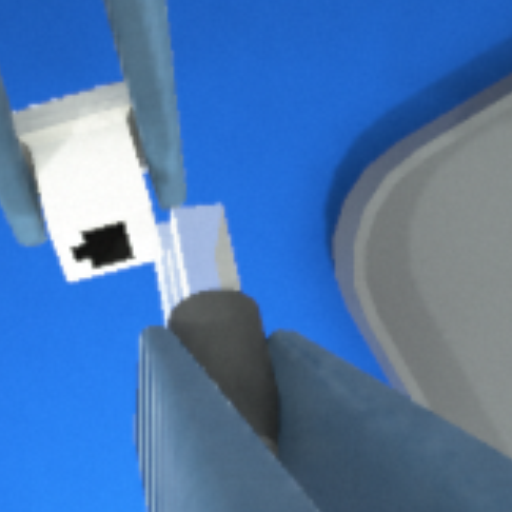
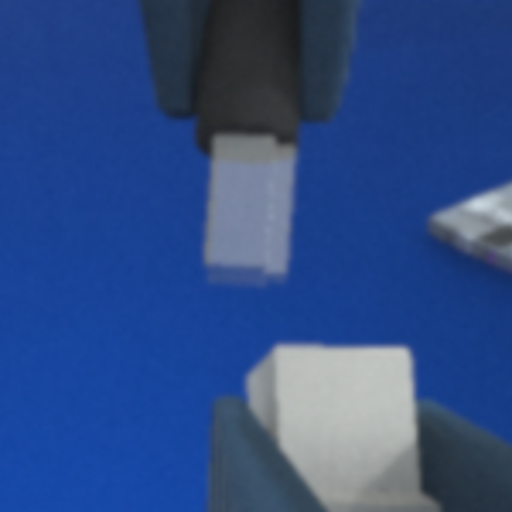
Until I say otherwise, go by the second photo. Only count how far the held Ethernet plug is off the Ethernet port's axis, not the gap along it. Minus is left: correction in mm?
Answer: 10 mm

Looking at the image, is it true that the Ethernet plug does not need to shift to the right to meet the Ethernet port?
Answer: No

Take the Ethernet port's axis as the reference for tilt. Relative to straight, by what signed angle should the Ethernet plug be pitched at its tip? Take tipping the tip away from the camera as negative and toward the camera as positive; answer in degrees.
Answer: +6°

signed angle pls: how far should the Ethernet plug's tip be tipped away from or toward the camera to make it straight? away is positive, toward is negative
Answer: -6°

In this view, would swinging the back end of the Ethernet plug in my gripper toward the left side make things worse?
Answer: No

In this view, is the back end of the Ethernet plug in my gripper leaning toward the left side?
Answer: No

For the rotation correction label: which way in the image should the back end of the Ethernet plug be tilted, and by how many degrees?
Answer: Left, 7°

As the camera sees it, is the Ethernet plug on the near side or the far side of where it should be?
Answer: the near side
